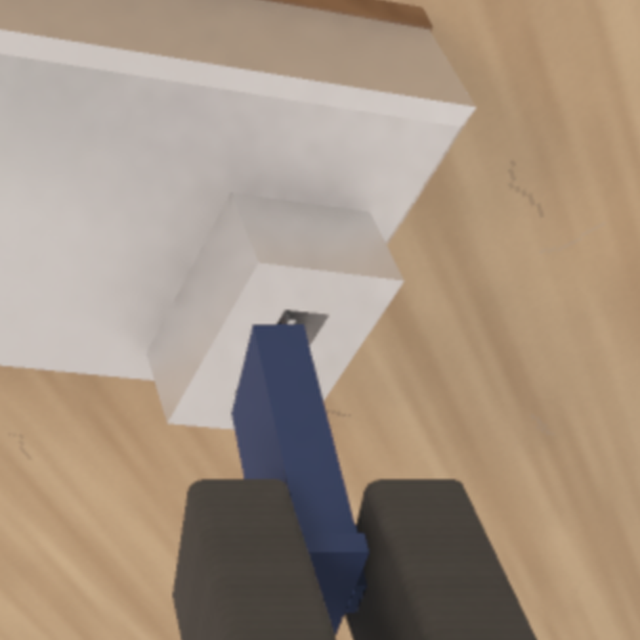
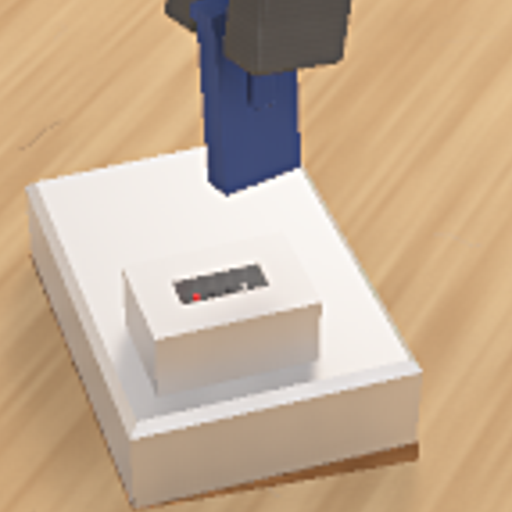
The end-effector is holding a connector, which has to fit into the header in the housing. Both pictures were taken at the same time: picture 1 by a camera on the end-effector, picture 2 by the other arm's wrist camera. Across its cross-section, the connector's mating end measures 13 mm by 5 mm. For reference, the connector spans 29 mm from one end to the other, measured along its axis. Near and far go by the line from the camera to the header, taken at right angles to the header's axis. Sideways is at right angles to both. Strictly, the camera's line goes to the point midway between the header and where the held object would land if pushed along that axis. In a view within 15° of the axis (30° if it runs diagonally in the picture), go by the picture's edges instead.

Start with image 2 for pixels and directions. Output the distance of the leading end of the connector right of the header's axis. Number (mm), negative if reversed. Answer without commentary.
5.0

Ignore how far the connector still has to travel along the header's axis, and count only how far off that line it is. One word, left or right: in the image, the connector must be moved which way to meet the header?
left

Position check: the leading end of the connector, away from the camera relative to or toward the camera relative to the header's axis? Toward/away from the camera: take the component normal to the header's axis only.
Away

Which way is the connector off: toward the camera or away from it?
Away from the camera, 11.1 mm.

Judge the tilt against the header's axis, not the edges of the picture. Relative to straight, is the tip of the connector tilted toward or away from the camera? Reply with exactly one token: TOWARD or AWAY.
TOWARD

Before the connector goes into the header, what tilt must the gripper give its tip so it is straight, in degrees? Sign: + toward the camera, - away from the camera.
-6°

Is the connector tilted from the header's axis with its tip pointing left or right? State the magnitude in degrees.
Right, 3°

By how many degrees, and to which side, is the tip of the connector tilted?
3° to the right

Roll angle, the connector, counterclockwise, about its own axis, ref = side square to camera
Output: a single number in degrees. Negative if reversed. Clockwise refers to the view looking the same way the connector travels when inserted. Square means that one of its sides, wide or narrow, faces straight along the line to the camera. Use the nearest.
31

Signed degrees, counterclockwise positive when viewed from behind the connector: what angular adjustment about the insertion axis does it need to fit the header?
-15

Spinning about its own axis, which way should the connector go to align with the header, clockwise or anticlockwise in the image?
It should go clockwise.

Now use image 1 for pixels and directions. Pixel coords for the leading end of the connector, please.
(265, 368)

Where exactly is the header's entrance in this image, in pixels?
(280, 355)

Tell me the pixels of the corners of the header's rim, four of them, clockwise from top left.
(284, 309), (330, 314), (277, 397), (233, 393)

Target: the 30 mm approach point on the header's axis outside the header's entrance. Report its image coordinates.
(365, 573)

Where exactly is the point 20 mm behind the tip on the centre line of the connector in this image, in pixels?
(300, 524)

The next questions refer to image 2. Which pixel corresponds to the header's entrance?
(220, 283)

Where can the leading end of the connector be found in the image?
(254, 176)

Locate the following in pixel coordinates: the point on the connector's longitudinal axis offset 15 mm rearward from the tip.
(249, 84)

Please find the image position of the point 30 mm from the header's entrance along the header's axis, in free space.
(219, 113)

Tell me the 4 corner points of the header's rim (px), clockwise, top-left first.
(171, 282), (258, 263), (270, 285), (182, 305)

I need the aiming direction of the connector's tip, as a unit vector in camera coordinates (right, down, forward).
[0.10, 0.74, 0.67]

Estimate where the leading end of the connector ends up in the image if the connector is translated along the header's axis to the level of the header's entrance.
(254, 235)

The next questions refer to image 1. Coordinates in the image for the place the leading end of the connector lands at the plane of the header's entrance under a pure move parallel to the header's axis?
(237, 293)

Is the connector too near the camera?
Yes

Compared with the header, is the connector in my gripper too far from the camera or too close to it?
It's too close to the camera.
